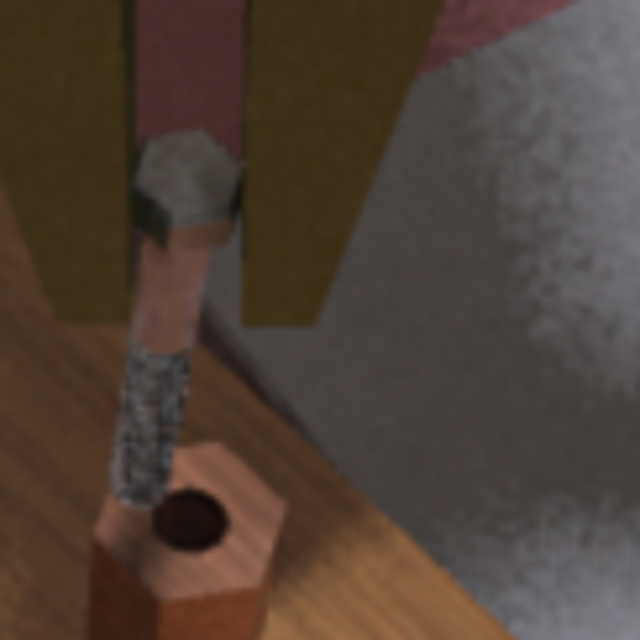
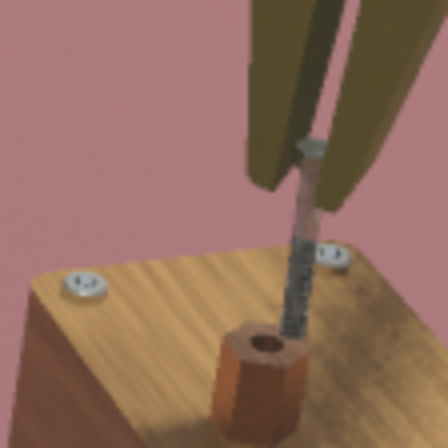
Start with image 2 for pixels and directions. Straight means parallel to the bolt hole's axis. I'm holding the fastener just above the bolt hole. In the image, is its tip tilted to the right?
Yes
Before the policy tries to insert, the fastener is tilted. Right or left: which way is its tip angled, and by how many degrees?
Right, 2 degrees
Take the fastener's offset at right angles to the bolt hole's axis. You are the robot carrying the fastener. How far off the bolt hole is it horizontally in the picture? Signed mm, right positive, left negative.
+2.5 mm
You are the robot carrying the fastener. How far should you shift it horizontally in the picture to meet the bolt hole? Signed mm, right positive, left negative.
-2.5 mm
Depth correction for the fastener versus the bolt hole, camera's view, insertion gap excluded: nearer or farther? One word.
farther
